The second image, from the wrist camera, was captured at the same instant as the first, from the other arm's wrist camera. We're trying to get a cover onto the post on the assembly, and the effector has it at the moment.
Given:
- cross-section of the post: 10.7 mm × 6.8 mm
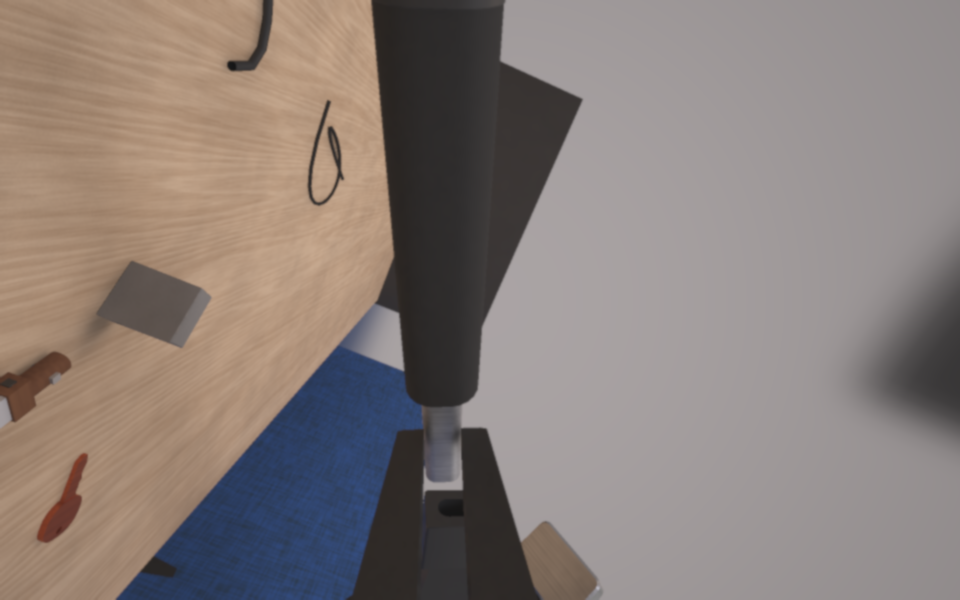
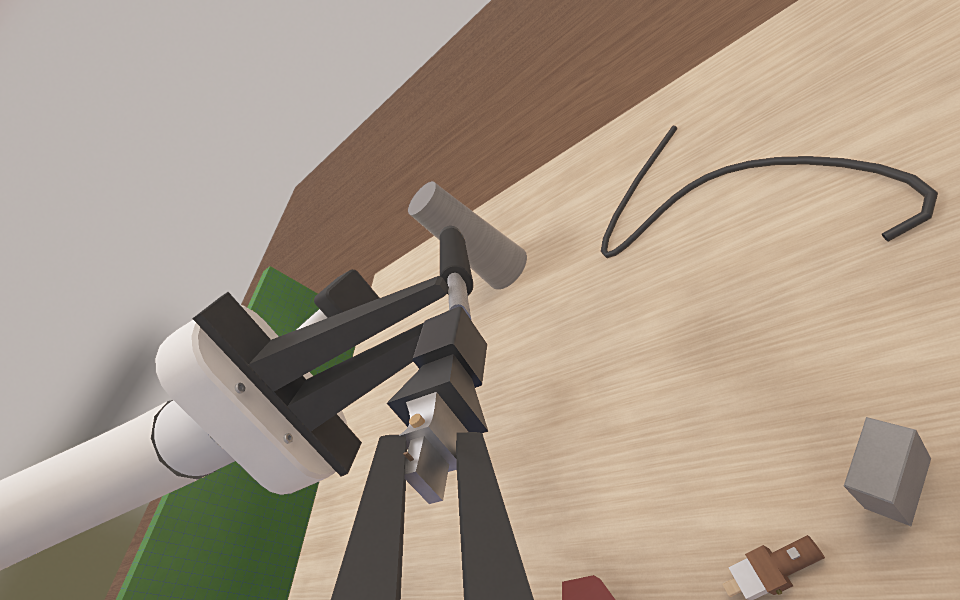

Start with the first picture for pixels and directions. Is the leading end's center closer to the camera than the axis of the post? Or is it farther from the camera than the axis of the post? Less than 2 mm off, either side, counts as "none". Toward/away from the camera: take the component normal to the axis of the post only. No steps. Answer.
none

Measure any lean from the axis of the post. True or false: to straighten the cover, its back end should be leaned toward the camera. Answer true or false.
false

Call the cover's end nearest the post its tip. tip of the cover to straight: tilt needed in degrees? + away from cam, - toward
-16°

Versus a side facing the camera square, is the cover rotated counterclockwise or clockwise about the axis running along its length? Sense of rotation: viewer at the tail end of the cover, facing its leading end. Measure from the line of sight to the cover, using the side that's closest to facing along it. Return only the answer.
clockwise

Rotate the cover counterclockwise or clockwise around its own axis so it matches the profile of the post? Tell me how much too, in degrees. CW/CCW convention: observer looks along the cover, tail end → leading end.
3° counterclockwise

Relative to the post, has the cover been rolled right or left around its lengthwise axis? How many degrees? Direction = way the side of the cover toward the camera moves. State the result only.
3° right

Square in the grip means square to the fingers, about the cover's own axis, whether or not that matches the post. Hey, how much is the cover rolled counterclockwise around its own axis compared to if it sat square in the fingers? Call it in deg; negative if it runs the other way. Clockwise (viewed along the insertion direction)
32
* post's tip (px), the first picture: (442, 471)
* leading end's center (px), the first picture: (454, 507)
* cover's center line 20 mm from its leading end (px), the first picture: (447, 547)
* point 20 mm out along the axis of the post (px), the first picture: (443, 502)
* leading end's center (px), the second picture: (456, 333)
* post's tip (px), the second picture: (460, 315)
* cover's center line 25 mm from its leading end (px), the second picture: (445, 382)
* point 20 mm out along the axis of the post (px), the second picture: (462, 336)
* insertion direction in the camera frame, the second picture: [-0.08, -0.35, 0.93]
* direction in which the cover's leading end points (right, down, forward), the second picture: [0.10, -0.57, 0.82]
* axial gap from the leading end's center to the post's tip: 23 mm
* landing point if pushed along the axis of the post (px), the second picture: (454, 309)
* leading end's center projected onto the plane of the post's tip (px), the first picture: (455, 472)

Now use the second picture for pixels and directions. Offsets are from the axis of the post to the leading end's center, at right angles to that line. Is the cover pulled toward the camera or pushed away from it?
pulled

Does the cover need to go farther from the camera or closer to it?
Farther from the camera, by 3 mm.
